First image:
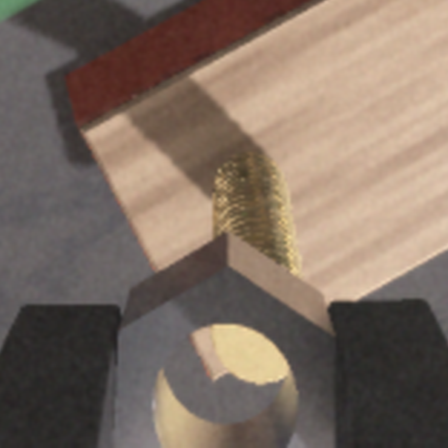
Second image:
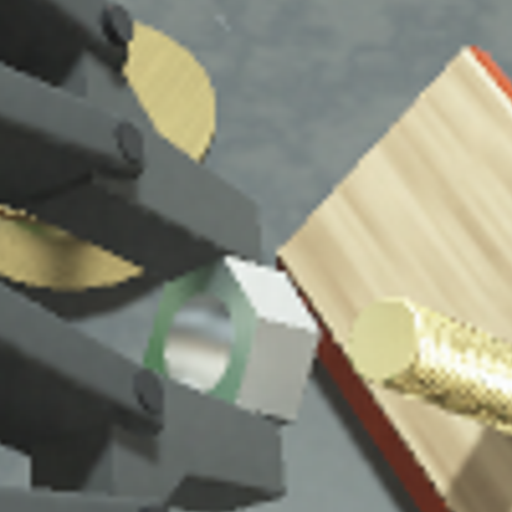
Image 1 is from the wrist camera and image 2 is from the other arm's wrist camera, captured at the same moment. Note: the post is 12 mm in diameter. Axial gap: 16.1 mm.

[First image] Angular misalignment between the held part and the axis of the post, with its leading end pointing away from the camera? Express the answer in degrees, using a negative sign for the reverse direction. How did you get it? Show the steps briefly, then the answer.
Leading end at [225, 351]
10 mm back along its center line: [225, 403]
If it were straight, that would be at [225, 423]
The difference has a component of 18.7 px closer to the camera
At about 11.78 px/mm, that's 18.7 / 11.78 = 1.6 mm
Its rear end leans asin(1.6 / 10) = 9° that way, so its leading end points farther from the camera
So: 9

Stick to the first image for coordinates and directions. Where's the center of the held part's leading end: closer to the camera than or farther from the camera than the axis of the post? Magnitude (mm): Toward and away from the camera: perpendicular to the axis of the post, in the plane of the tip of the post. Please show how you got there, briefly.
The first image: leading end at [225, 351], post at [260, 333]
The second image: leading end at [260, 358], post at [383, 339]
Let g be the gap along the axis, d the offset away from the first image's camera, and s the offset to the right in the first image
s ≈ -3.9 mm
In the first image it looks 1.2 mm out along the axis: 0.51 g + 0.86 d + 0.03 s = 1.2
In the second image it looks 13.2 mm out along the axis: 0.62 g - 0.63 d + 0.47 s = 13.2
Solving: g = 16.1 mm, d = -8.0 mm
So: Closer, 8.0 mm
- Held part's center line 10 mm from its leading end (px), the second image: [199, 344]
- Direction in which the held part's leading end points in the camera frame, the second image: [0.74, 0.15, 0.65]
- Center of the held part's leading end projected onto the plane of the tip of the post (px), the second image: [337, 386]
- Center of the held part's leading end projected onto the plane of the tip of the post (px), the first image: [224, 265]
